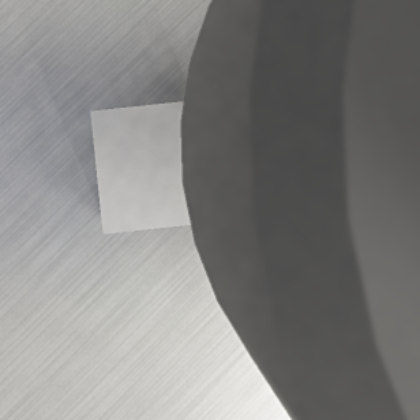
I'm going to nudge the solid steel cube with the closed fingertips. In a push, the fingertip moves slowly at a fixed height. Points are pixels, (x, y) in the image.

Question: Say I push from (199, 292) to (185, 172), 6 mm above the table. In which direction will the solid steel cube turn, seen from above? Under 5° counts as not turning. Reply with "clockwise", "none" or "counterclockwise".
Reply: counterclockwise
